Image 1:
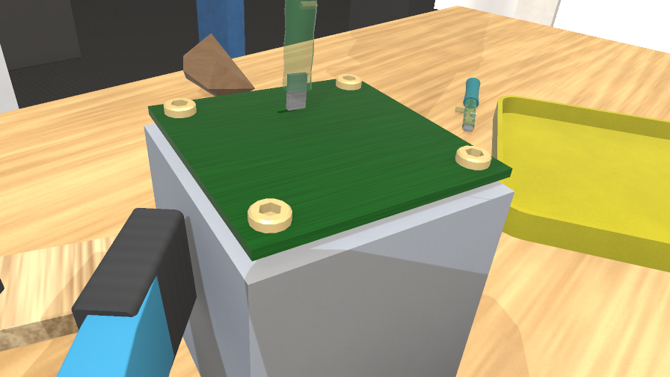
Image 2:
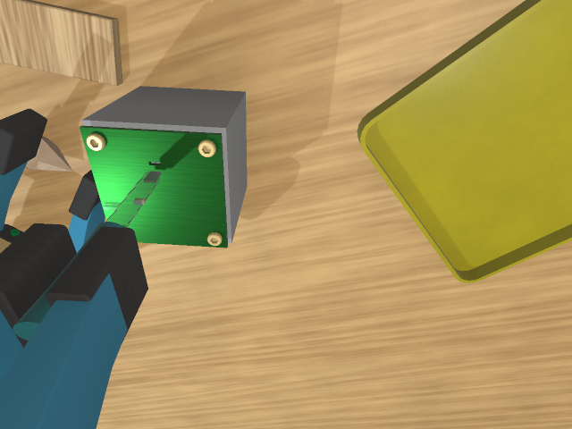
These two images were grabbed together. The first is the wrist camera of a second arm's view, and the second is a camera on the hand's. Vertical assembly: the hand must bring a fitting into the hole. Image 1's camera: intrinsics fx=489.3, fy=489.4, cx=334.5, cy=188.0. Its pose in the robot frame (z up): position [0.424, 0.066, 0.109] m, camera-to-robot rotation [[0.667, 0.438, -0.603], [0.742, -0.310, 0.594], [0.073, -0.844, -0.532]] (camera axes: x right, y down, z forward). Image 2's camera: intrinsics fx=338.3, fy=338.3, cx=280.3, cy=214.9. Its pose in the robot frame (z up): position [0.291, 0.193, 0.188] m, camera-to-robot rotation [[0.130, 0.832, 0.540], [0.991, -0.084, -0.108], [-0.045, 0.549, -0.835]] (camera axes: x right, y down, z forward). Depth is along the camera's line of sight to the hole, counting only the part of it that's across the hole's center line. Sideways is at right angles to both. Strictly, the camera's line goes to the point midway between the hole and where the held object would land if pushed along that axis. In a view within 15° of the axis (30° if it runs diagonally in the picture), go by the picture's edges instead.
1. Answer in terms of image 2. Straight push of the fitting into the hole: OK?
Not yet. Move the fitting 2.5 mm left and 2.0 mm toward the camera. Then slide it straight in.
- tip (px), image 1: (295, 108)
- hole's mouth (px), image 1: (286, 110)
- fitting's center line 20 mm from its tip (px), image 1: (300, 15)
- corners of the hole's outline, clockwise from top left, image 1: (276, 110), (294, 107), (297, 110), (279, 113)
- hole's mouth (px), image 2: (154, 163)
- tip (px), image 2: (156, 172)
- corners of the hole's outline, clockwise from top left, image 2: (148, 161), (160, 162), (160, 165), (149, 165)
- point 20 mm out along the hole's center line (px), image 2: (135, 187)
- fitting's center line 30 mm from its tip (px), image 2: (126, 212)
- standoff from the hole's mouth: 1.6 mm
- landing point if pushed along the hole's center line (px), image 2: (157, 170)
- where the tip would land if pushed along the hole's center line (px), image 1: (295, 115)
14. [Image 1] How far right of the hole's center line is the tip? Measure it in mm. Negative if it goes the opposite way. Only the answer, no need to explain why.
2.0
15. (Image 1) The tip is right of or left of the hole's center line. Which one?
right
